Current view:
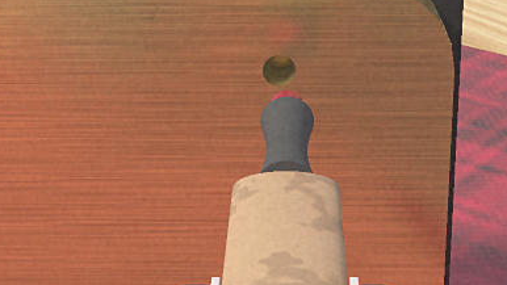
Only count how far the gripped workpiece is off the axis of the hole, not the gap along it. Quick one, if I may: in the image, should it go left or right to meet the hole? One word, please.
left
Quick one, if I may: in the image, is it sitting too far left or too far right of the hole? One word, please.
right
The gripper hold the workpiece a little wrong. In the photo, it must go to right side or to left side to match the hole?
Left side
